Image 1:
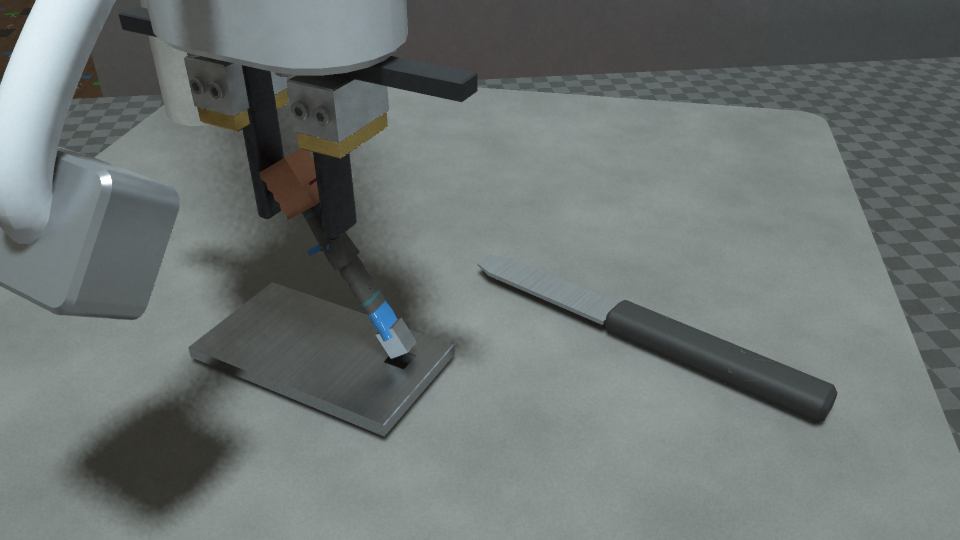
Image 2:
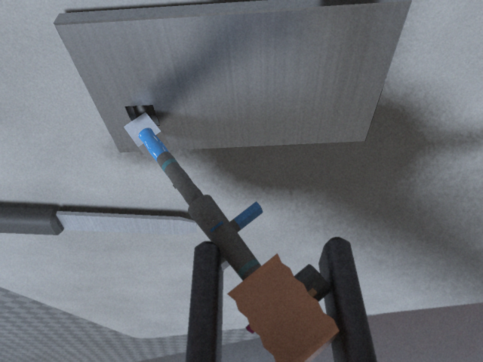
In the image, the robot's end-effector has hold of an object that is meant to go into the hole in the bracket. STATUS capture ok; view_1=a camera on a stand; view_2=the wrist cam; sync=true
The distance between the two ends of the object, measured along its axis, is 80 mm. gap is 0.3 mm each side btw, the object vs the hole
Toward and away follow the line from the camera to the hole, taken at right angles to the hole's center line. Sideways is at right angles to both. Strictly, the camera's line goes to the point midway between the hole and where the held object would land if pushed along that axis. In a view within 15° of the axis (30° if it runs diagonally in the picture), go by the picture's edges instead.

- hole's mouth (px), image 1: (400, 358)
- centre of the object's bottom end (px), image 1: (403, 350)
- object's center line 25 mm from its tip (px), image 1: (367, 293)
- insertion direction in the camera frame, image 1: [0.00, 0.83, 0.56]
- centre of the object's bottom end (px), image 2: (140, 127)
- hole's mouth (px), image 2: (142, 116)
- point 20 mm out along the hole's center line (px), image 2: (131, 165)
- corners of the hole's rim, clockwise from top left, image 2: (125, 106), (152, 105), (159, 125), (133, 126)
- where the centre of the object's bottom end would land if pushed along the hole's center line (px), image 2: (141, 120)
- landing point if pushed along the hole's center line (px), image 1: (404, 356)
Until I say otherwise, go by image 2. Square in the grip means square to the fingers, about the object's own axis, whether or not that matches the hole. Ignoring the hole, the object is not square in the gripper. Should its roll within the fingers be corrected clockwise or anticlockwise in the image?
Clockwise
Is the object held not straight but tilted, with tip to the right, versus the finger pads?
no
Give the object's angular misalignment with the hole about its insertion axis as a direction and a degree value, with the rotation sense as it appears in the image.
anticlockwise 11.1 deg
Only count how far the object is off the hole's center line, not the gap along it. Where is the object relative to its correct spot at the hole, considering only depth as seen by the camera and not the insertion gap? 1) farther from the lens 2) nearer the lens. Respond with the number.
1
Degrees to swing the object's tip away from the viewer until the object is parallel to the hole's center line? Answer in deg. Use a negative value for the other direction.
-15.9
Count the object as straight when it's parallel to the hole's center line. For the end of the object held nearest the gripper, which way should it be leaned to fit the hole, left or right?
left
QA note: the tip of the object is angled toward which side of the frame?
Left
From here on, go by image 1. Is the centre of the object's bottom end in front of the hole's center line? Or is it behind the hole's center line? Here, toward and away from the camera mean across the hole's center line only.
behind
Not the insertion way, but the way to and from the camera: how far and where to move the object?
0.9 mm closer to the camera
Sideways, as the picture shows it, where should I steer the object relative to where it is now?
Further left
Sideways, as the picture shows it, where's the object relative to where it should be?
Too far right
